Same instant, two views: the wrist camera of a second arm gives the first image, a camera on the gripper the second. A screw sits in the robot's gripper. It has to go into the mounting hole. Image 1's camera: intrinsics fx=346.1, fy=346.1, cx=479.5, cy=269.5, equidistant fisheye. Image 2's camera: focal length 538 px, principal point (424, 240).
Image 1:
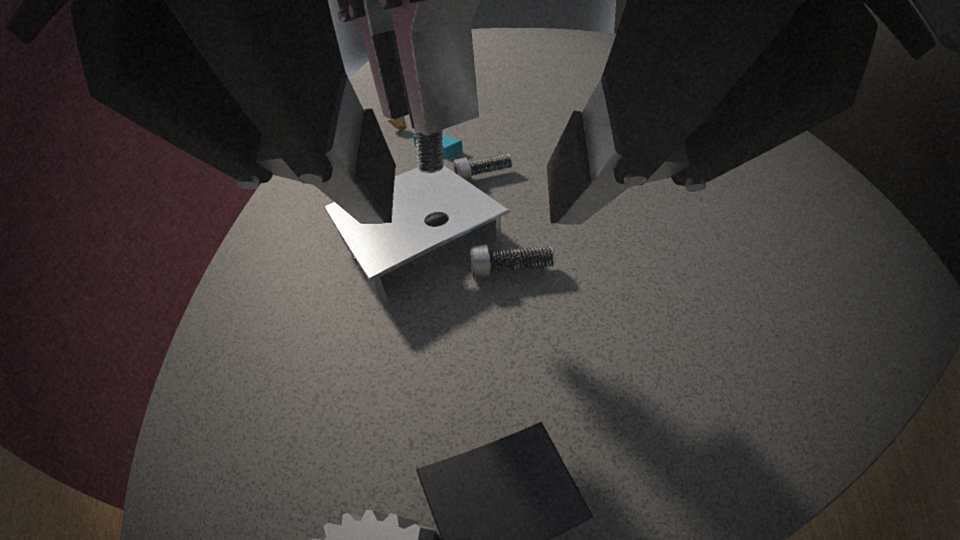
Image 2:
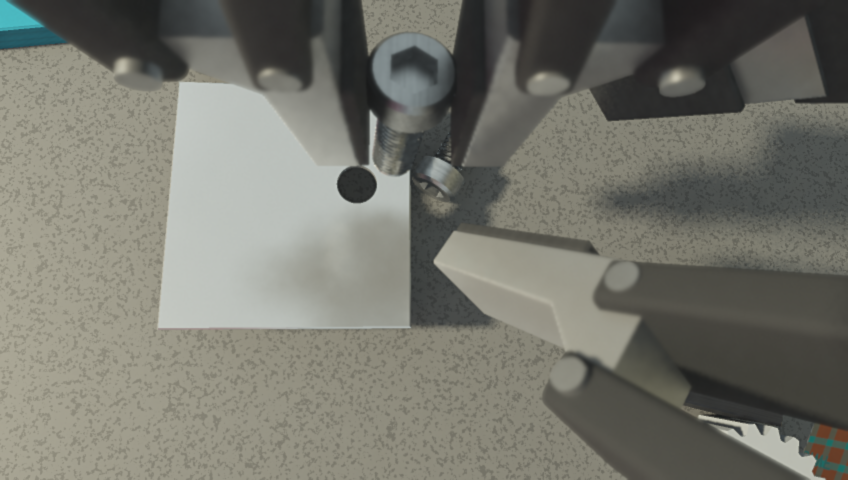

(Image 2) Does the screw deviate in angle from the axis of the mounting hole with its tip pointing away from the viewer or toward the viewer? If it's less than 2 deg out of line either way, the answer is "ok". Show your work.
If it were straight, the screw would be seen about 21° from end-on
It's seen about 24° from end-on
Its rear end leans 24 - 21 = 3° away from the viewer, so its tip points toward the viewer
So: Toward
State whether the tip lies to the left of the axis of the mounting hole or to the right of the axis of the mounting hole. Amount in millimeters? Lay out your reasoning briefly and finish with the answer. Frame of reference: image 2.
Tip at (393, 157), mounting hole at (357, 184)
Gap along the axis ≈ 31.9 mm
Pushed straight in, it lands at (388, 197)
Its miss has a component of 31.9 px to the right
Scale that way ≈ 3.51 px/mm
Offset = 31.9 / 3.51 = 9.1 mm
So: Right, 9.1 mm
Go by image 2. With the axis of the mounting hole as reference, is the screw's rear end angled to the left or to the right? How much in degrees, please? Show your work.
Tip at (393, 157)
30 mm back along its center line: (409, 89)
If it were straight, that would be at (399, 96)
The difference has a component of 9.9 px to the right
At about 5.73 px/mm, that's 9.9 / 5.73 = 1.7 mm
Its rear end leans asin(1.7 / 30) = 3° that way, so its tip points to the left
So: Right, 3 deg
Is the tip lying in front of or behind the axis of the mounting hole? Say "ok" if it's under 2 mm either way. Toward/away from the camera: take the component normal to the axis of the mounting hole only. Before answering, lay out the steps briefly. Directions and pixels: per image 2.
Image 2: tip at (393, 157), mounting hole at (357, 184)
Image 1: tip at (430, 167), mounting hole at (436, 219)
Let g be the gap along the axis, d the offset away from image 2's camera, and s the offset to the right in image 2
s ≈ 9.1 mm
In image 2 it looks 5.4 mm out along the axis: 0.3 g + 0.95 d - 0.09 s = 5.4
In image 1 it looks 20.0 mm out along the axis: 0.81 g + 0.26 d - 0.53 s = 20.0
Solving: g = 31.8 mm, d = -3.5 mm
So: In front
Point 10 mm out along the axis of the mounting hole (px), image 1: (433, 201)
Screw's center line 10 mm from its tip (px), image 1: (429, 143)
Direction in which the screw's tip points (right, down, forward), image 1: [-0.03, 0.69, 0.72]
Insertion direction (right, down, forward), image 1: [0.04, 0.70, 0.71]
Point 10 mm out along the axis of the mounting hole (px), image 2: (356, 172)
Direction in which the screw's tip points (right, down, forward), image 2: [-0.15, 0.25, 0.96]
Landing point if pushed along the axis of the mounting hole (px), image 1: (440, 232)
